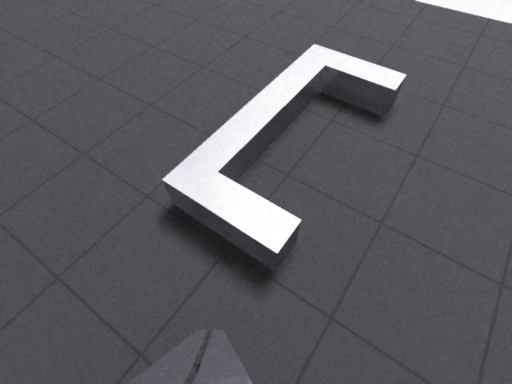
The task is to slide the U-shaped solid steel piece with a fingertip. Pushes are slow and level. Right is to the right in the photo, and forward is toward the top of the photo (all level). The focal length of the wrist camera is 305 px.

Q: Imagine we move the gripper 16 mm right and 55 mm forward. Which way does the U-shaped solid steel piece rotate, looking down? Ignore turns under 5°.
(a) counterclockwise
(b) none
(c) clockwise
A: b

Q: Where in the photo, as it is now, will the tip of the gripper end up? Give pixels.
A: (255, 215)

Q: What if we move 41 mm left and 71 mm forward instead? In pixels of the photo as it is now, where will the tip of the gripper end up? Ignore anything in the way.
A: (141, 187)
